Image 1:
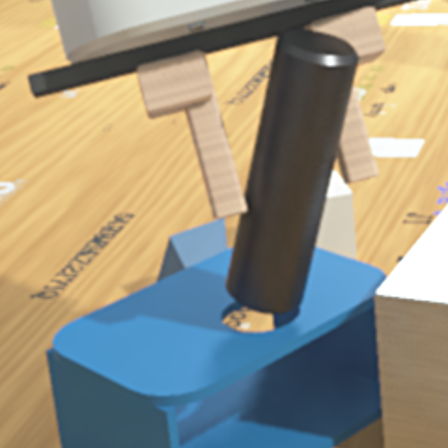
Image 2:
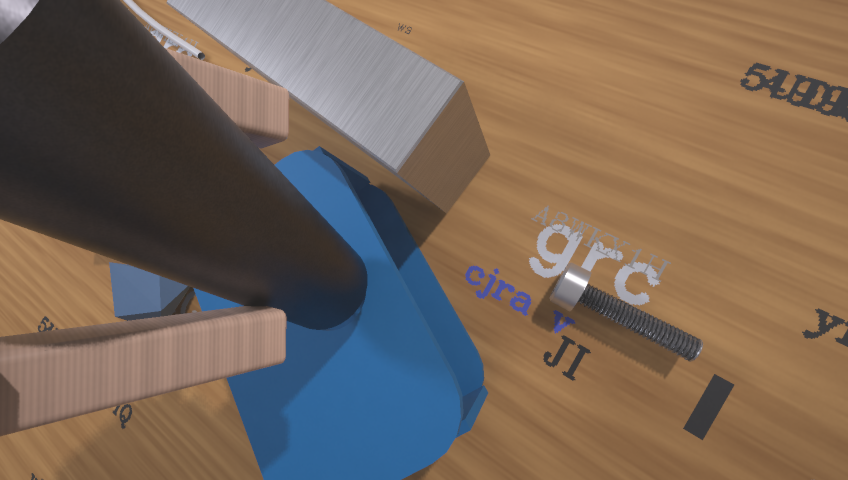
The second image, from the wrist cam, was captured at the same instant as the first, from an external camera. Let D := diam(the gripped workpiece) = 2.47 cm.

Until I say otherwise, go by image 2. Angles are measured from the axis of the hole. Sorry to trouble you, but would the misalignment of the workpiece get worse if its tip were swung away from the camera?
Yes
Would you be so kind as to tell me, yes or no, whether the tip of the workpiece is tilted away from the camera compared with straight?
Yes
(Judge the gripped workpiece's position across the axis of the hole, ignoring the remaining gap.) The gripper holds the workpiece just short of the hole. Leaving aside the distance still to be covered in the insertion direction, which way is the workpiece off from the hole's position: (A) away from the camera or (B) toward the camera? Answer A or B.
B
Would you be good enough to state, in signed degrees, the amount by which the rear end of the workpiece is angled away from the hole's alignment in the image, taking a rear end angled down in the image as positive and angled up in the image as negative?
-14.7°
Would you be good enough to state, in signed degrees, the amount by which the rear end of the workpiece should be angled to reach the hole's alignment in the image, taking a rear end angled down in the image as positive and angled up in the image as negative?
+14.7°
